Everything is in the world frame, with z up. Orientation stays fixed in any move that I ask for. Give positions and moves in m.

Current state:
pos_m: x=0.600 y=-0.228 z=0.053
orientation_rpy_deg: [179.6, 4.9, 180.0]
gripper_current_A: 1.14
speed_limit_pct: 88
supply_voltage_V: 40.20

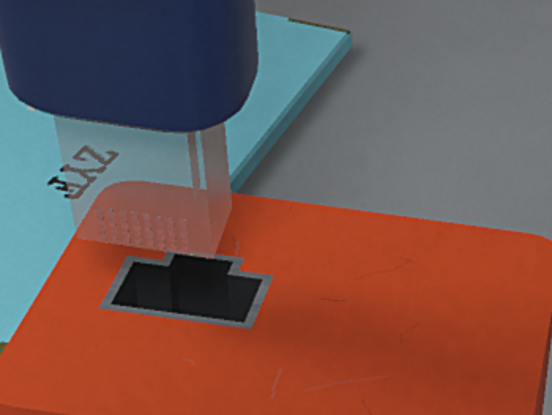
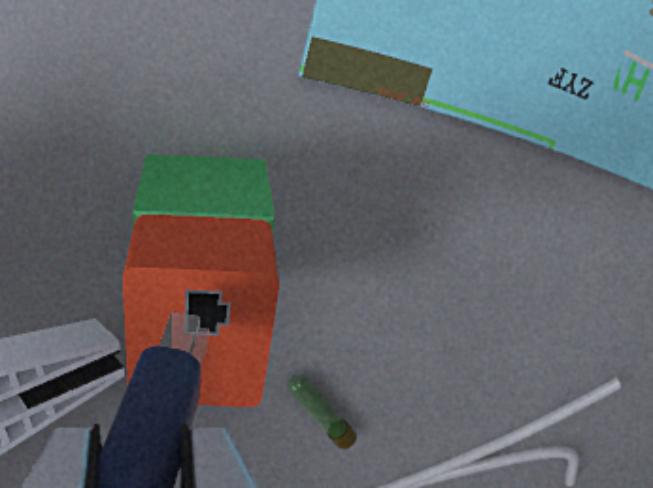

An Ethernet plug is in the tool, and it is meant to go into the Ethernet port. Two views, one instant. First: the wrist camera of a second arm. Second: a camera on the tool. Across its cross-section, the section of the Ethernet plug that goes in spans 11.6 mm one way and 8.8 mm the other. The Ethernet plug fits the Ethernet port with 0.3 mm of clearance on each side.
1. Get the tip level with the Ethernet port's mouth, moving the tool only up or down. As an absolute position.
x=0.600 y=-0.228 z=0.044
